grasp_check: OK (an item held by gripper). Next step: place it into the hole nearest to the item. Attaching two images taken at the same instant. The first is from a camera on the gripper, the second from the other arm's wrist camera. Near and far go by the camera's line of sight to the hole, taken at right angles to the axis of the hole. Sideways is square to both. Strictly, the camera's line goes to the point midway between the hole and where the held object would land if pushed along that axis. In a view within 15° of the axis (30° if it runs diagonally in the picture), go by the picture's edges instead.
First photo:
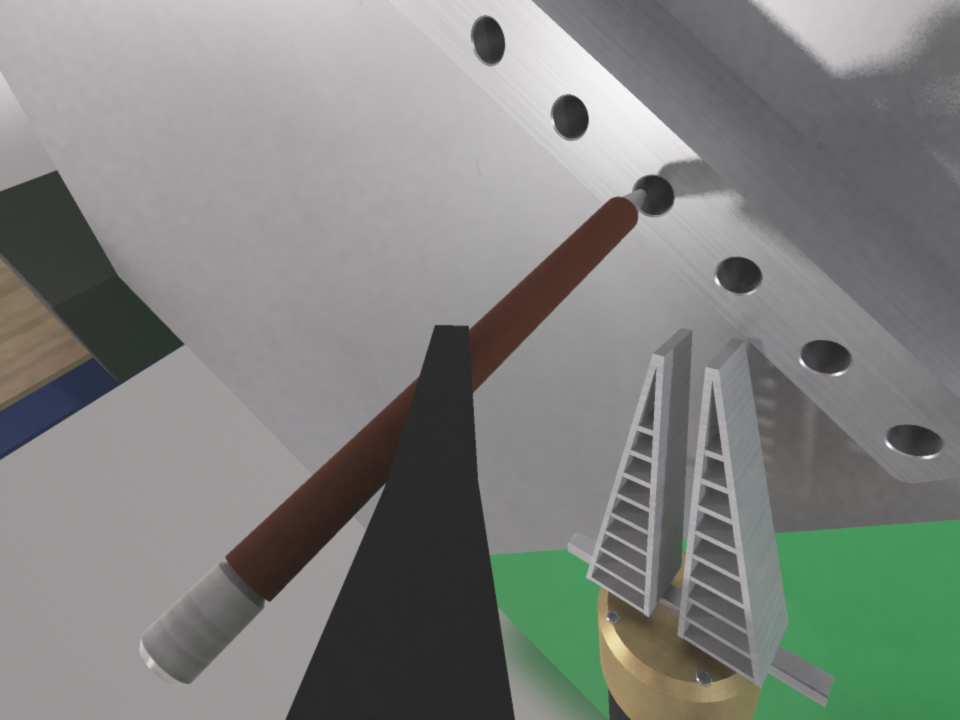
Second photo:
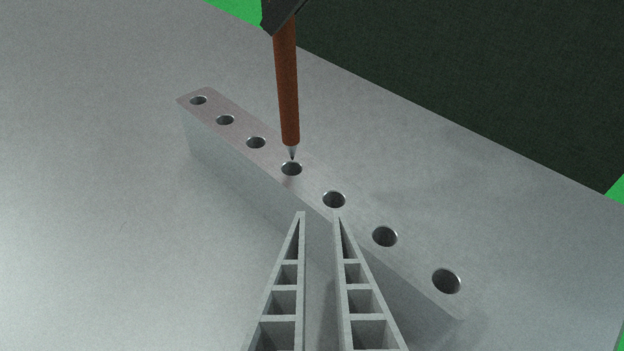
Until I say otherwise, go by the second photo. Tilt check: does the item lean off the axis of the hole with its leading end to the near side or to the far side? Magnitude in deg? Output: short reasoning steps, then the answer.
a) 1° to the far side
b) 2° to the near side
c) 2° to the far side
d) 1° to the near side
If it were straight, the item would be seen about 48° from end-on
It's seen about 46° from end-on
Its rear end leans 48 - 46 = 2° to the near side, so its leading end points to the far side
Final answer: c
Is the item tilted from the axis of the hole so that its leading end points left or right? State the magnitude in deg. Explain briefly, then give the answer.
Leading end at (292, 159)
50 mm back along its center line: (286, 67)
If it were straight, that would be at (290, 64)
The difference has a component of 4.9 px left
At about 2.59 px/mm, that's 4.9 / 2.59 = 1.9 mm
Its rear end leans asin(1.9 / 50) = 2° that way, so its leading end points right
Final answer: Right, 2°
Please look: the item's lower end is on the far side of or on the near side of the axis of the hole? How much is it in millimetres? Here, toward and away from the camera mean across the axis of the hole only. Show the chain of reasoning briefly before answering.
The second photo: leading end at (292, 159), hole at (291, 168)
The first photo: leading end at (647, 187), hole at (652, 196)
Let g be the gap along the axis, d the offset away from the second photo's camera, and s the offset to the right in the second photo
s ≈ 0.4 mm
In the second photo it looks 4.2 mm out along the axis: 0.73 g + 0.69 d = 4.2
In the first photo it looks -0.5 mm out along the axis: 0.55 g - 0.54 d - 0.64 s = -0.5
Solving: g = 2.7 mm, d = 3.2 mm
Final answer: Far side, 3.2 mm
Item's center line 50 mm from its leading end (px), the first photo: (521, 311)
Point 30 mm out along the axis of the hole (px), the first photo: (590, 257)
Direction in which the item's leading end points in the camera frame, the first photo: [0.63, -0.63, 0.46]
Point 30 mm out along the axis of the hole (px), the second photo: (290, 117)
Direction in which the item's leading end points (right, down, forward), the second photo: [0.01, 0.69, 0.73]
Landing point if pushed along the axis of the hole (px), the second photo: (292, 163)
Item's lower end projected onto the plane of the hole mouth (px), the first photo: (652, 183)
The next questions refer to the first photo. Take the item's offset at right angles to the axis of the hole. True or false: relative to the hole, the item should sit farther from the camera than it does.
True
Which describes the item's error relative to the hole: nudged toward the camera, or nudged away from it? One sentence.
It's nudged toward the camera.
